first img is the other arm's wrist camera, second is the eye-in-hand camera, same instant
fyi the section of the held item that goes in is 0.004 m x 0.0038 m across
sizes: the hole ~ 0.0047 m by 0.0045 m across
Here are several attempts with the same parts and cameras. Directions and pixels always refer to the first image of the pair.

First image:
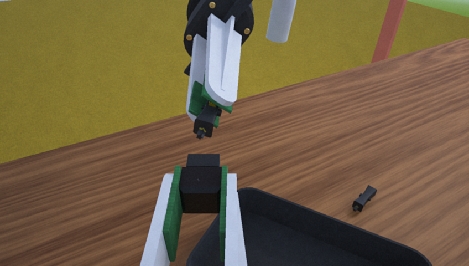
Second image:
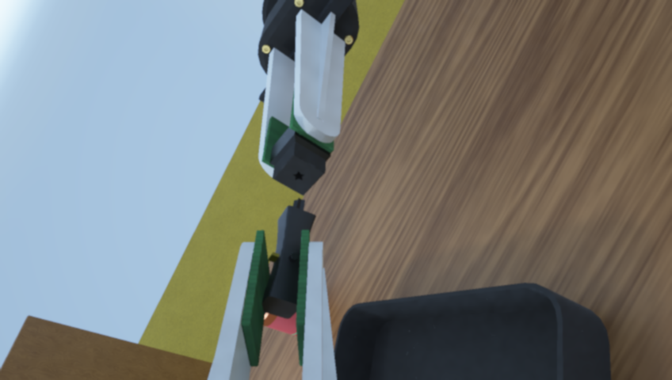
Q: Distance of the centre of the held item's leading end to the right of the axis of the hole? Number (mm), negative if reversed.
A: -4.3
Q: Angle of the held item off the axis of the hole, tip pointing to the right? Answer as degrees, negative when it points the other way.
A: -11

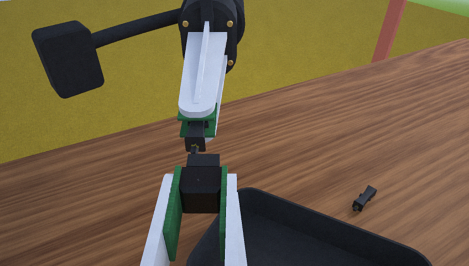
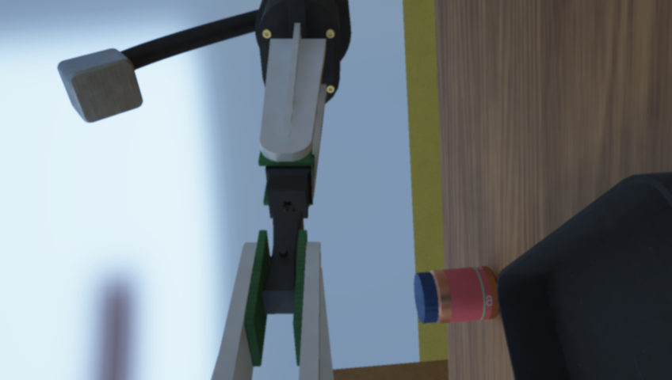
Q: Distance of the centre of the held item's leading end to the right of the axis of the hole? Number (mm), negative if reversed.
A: -6.0
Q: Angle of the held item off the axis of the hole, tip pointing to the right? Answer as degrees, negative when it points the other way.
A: 0

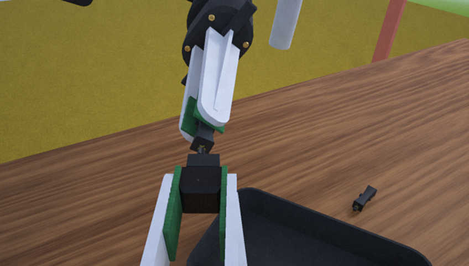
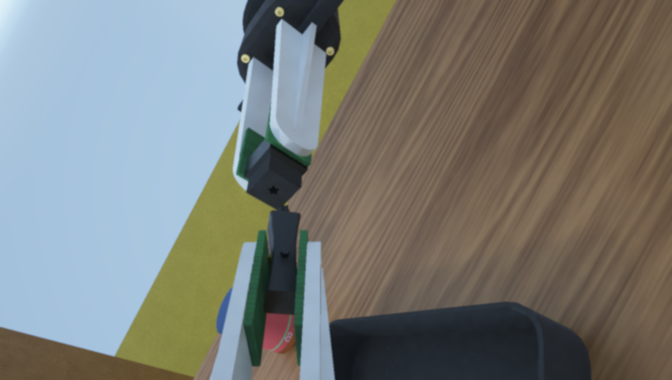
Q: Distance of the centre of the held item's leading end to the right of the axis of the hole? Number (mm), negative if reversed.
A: -2.4

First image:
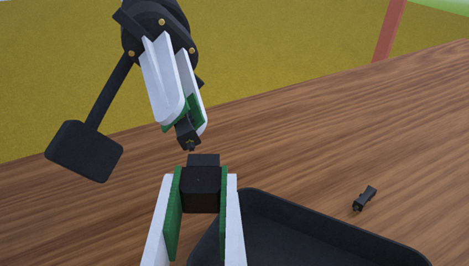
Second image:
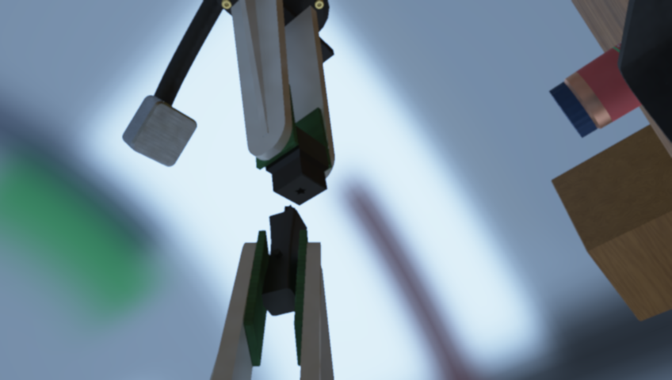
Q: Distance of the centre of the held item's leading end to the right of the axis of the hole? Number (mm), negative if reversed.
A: -7.4
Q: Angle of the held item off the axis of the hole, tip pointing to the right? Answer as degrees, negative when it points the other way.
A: +16

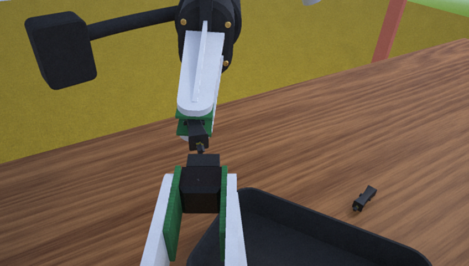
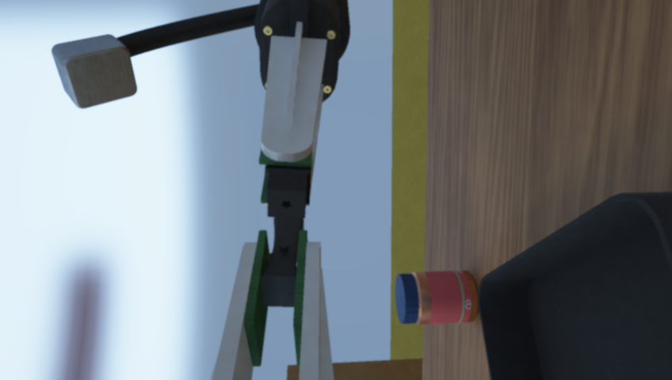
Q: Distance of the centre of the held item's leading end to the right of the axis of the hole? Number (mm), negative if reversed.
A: -2.5
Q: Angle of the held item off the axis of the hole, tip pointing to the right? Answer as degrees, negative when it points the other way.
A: +14

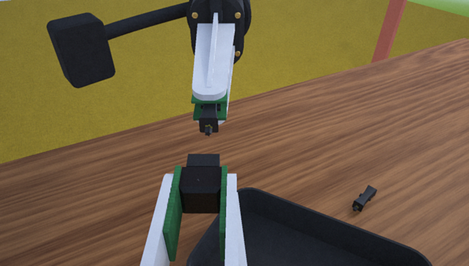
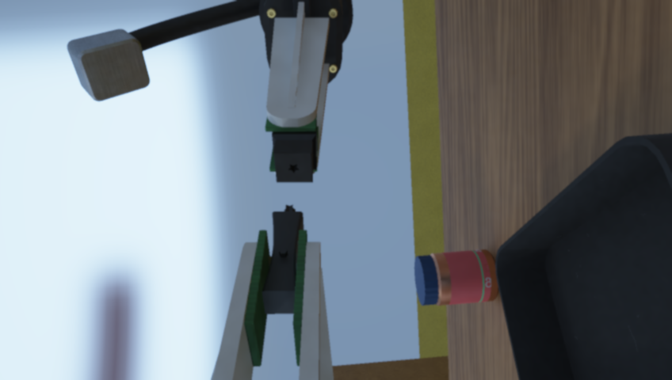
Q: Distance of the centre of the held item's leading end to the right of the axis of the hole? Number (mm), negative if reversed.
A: 0.0
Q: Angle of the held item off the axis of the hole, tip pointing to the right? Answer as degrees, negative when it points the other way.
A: 0
